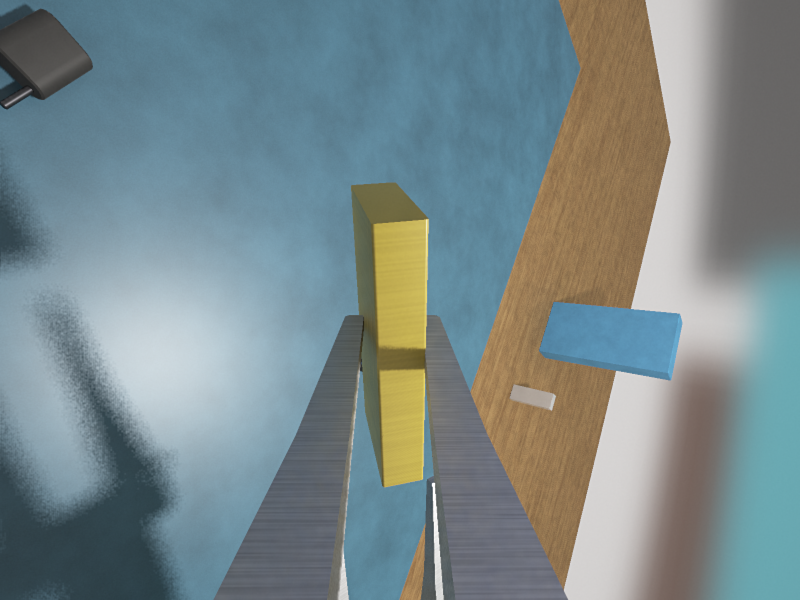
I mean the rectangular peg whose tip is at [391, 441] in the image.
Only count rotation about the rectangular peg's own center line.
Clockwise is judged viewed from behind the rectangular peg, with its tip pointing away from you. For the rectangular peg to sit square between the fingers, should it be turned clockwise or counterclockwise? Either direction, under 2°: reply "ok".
clockwise

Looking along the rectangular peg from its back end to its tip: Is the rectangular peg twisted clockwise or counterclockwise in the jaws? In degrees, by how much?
counterclockwise, 12.3°

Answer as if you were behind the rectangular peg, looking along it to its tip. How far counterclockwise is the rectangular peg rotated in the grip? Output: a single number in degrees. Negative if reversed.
12.3

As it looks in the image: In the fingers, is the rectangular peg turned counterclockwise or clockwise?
counterclockwise
